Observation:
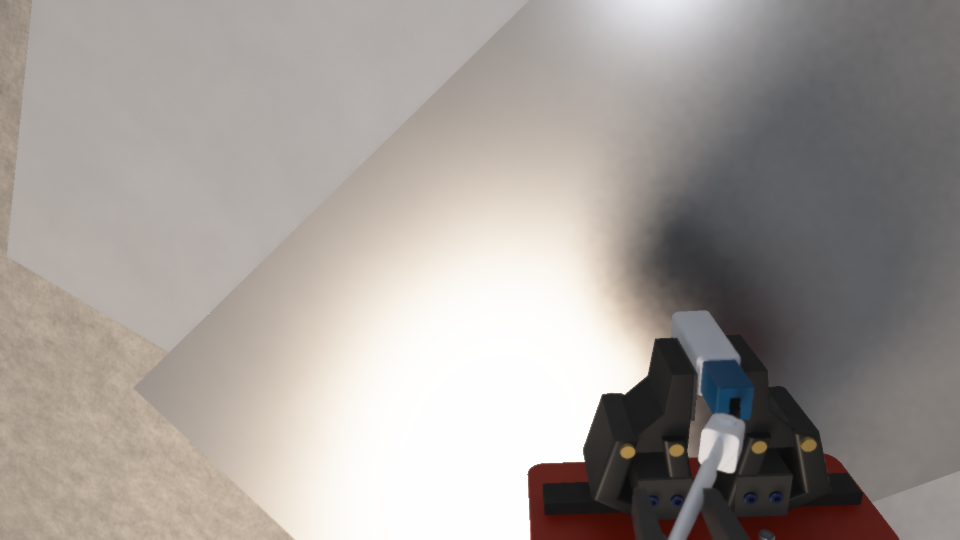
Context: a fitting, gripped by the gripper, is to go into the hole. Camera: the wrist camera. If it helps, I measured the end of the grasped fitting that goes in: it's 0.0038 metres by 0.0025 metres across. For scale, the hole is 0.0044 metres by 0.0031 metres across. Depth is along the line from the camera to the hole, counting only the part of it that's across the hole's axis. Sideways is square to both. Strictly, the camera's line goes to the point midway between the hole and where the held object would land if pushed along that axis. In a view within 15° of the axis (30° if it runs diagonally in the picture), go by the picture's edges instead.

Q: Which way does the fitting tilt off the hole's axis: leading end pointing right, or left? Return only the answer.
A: Right
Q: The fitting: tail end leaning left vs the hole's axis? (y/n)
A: Yes
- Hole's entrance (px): [734, 404]
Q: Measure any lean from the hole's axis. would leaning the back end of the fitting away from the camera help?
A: yes
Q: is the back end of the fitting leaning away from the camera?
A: no
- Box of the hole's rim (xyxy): [728, 397, 741, 410]
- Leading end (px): [736, 412]
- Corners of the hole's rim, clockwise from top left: [730, 397], [741, 397], [739, 410], [728, 410]
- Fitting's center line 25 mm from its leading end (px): [716, 453]
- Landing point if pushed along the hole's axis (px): [733, 408]
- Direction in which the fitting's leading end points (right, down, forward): [0.52, -0.22, 0.82]
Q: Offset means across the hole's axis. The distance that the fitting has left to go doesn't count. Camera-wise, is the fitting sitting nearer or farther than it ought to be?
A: farther
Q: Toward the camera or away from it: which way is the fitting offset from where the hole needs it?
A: Away
